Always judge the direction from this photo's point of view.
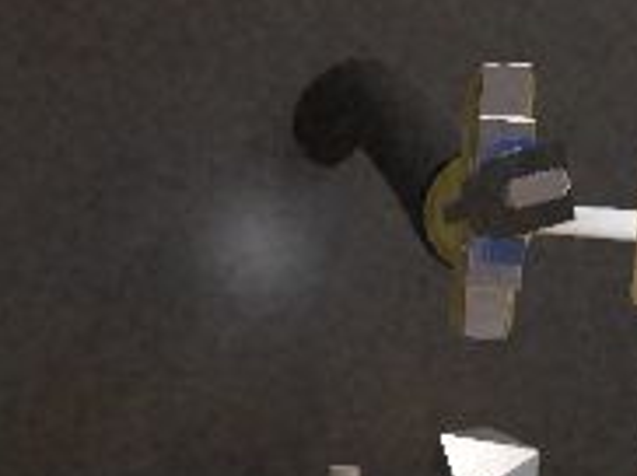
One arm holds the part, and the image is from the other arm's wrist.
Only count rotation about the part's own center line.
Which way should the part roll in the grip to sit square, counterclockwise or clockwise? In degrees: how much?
Clockwise, 16.1 deg
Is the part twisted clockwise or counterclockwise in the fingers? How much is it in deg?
Counterclockwise, 16.1 deg
